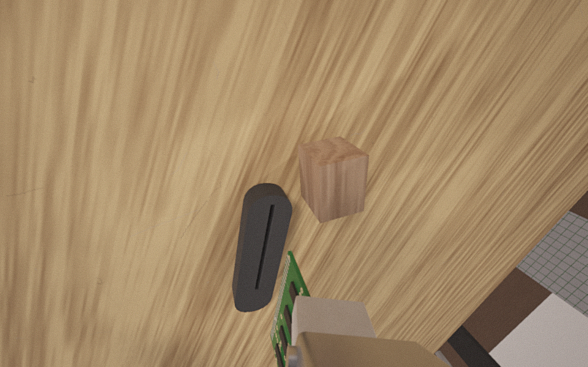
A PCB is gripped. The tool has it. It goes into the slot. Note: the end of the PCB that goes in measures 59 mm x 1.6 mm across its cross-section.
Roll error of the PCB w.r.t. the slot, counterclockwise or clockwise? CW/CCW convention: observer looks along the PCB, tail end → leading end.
counterclockwise
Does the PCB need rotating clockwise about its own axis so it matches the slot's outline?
yes
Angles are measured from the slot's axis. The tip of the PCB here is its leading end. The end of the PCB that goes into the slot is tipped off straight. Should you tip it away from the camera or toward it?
away
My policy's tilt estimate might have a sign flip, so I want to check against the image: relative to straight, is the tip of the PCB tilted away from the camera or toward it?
The tip is tilted toward the camera.
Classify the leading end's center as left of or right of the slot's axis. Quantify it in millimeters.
0.1 mm left
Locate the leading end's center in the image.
[279, 297]
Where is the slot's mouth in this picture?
[264, 251]
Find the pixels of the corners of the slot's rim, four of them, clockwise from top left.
[270, 205], [275, 205], [258, 289], [254, 289]
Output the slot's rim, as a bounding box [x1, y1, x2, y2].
[254, 205, 275, 289]
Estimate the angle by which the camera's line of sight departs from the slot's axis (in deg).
46
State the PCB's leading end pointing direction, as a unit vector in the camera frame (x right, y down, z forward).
[-0.31, -0.52, 0.79]
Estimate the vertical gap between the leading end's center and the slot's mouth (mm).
30.1
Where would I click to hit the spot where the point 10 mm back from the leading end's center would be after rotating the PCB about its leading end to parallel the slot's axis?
[286, 318]
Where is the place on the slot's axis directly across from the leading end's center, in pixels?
[279, 298]
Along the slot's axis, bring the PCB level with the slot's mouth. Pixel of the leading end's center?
[263, 251]
